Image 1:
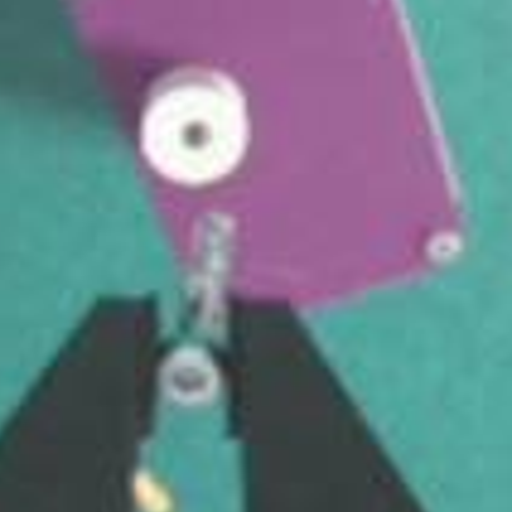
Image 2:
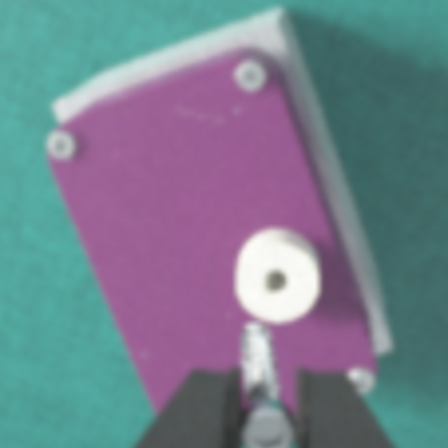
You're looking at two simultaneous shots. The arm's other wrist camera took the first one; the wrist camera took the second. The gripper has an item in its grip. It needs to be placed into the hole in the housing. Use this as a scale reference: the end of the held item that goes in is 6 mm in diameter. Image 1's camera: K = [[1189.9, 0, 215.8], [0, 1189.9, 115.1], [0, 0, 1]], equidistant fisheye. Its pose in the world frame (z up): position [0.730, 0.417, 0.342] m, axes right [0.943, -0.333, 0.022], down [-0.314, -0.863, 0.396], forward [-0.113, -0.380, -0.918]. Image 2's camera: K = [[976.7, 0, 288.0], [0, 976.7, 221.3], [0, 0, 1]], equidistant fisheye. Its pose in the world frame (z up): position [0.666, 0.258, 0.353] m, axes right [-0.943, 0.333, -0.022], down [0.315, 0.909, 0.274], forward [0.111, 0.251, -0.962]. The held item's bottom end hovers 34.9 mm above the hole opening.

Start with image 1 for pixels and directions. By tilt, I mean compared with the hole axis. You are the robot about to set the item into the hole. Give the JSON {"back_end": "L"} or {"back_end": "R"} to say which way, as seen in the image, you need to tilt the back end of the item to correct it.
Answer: {"back_end": "R"}
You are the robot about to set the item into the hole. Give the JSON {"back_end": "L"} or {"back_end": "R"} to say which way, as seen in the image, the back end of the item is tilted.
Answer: {"back_end": "L"}
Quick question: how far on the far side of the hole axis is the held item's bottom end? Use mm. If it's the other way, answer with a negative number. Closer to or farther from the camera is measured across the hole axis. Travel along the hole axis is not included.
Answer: 0.8
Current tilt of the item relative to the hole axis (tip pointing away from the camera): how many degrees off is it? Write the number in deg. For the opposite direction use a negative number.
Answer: 0.0
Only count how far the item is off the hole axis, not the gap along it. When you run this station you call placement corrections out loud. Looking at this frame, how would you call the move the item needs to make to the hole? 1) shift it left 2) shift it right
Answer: 1
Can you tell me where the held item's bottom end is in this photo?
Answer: (214, 226)
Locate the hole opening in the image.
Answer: (194, 135)
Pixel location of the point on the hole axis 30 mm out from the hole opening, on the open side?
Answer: (195, 208)
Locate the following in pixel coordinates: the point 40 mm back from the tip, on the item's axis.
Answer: (191, 365)
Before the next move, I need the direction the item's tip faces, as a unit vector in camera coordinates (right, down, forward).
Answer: [0.08, -0.40, 0.91]
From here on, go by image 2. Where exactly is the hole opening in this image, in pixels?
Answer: (277, 282)
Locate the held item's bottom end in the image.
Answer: (256, 336)
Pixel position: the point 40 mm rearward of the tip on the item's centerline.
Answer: (267, 426)
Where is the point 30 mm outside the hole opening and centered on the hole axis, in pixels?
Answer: (272, 330)
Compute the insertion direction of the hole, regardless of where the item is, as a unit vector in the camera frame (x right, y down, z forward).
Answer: [0.02, -0.27, 0.96]
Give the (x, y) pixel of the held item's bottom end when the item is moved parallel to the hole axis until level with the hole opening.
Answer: (263, 279)
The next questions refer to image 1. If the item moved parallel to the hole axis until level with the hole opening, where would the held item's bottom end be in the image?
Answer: (210, 139)
